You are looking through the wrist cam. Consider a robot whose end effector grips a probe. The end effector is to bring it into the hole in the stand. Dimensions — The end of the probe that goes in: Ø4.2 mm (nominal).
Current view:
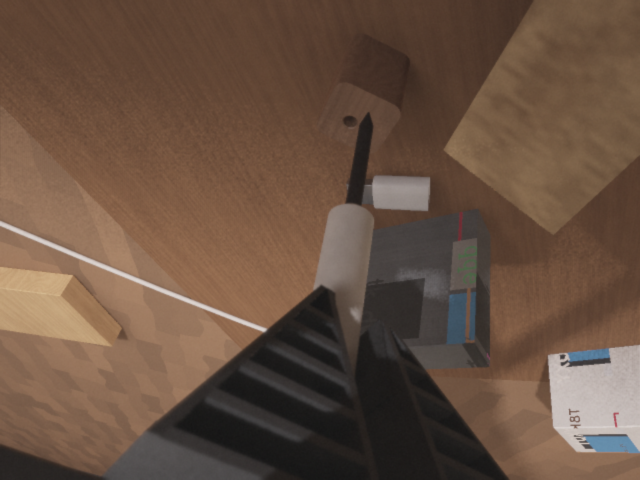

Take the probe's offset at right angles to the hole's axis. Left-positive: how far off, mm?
-4.9 mm
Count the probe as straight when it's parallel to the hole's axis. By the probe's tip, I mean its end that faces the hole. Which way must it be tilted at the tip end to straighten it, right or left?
right
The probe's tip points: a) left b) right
a
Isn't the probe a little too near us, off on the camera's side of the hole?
Yes
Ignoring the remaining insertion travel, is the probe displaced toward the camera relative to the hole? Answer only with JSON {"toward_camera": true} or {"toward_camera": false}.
{"toward_camera": true}
